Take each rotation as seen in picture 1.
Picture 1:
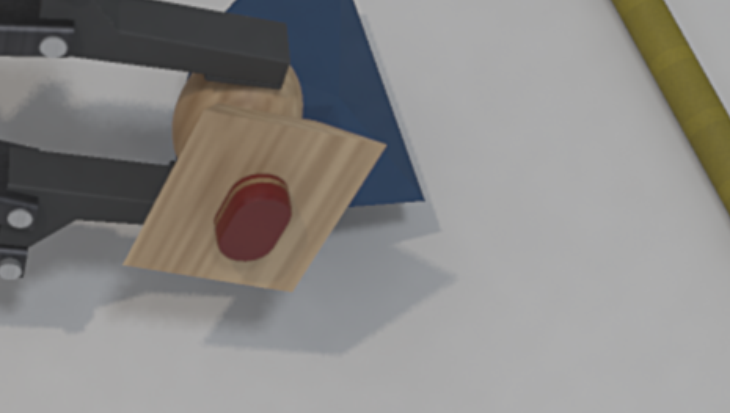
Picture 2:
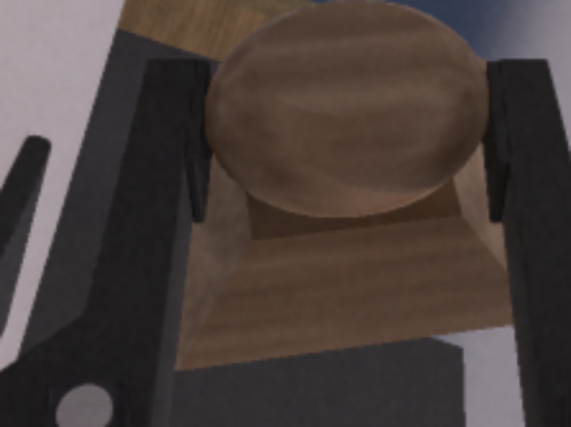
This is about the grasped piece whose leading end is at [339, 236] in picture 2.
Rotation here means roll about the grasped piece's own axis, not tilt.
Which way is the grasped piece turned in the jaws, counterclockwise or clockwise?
clockwise
